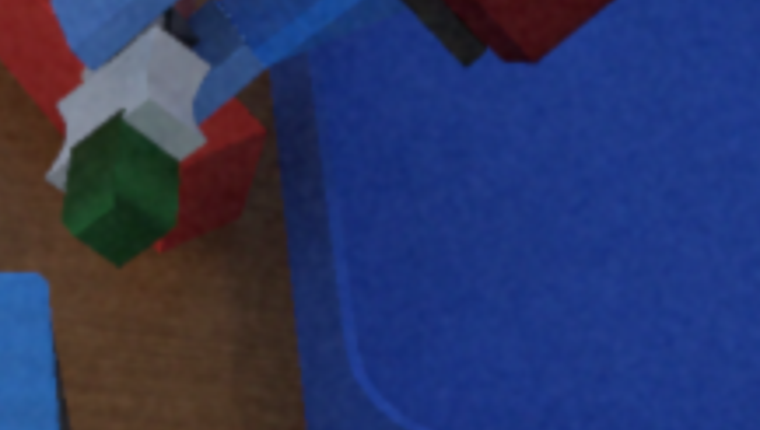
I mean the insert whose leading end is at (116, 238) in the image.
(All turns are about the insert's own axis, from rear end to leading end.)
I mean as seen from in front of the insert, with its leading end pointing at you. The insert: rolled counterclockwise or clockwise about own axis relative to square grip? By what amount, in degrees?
8° counterclockwise

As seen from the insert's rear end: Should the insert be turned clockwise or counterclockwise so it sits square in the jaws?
counterclockwise

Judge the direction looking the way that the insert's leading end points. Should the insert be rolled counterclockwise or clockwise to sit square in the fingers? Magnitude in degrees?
8° counterclockwise
